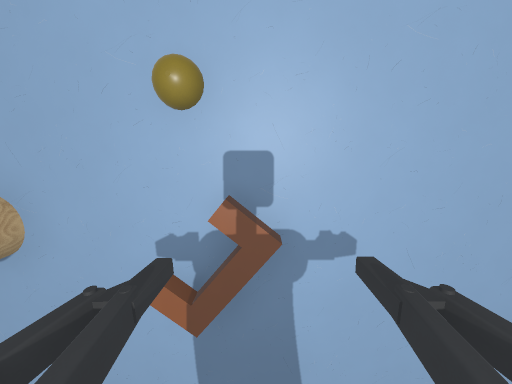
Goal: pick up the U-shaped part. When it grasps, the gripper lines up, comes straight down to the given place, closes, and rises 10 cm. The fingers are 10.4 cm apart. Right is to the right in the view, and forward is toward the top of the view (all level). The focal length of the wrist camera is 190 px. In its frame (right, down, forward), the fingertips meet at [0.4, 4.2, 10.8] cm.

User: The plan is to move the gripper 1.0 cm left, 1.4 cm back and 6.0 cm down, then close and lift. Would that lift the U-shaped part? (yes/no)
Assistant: yes
